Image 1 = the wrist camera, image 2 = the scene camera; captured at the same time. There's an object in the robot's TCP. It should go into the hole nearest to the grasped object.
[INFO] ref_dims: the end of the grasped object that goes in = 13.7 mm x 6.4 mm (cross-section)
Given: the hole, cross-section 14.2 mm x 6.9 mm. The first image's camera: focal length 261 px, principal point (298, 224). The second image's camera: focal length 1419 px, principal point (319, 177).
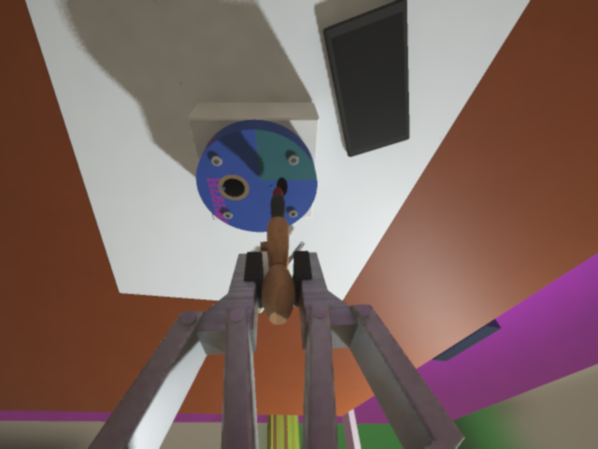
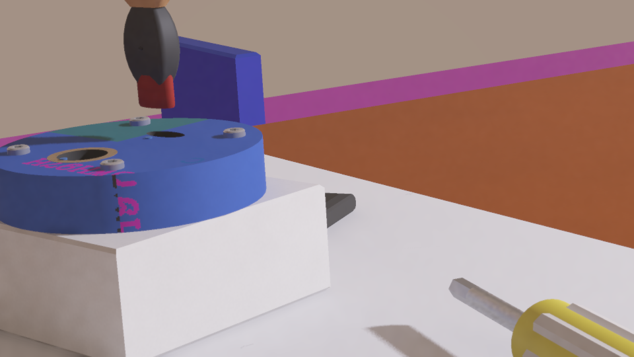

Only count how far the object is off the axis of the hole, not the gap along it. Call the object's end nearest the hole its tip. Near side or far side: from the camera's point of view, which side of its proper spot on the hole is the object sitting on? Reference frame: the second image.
Near side
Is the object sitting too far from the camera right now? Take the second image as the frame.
No
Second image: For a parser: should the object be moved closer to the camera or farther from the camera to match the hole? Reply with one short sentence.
It should be moved farther from the camera.
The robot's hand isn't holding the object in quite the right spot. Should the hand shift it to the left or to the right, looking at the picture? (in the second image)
It should shift it to the right.
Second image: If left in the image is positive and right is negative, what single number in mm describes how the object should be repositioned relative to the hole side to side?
-1.7 mm
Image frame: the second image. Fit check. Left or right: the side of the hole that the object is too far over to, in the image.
Left
